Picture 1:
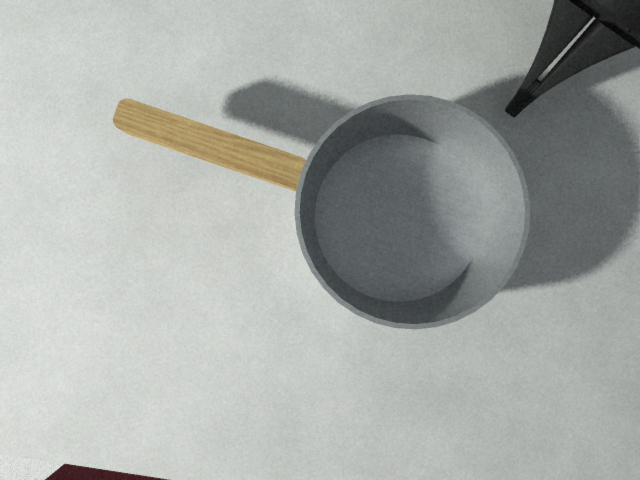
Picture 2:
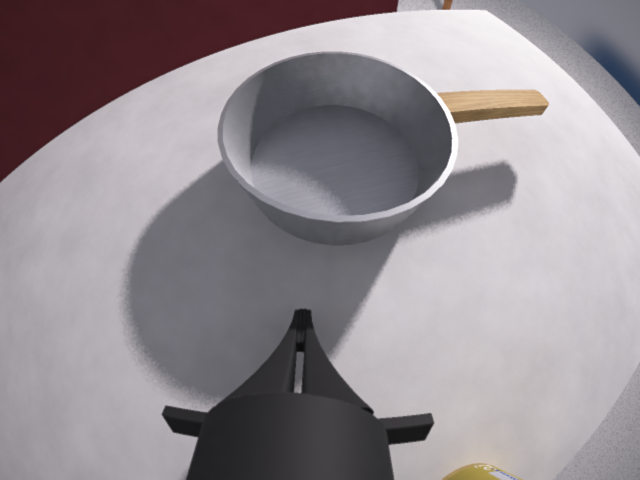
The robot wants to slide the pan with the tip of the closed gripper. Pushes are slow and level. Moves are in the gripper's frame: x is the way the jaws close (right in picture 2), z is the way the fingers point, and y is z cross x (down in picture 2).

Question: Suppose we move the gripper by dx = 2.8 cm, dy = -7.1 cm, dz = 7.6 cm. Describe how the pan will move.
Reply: It slides along with almost no turn.

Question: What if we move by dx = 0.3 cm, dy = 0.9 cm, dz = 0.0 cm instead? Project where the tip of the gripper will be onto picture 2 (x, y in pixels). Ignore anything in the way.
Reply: (308, 325)
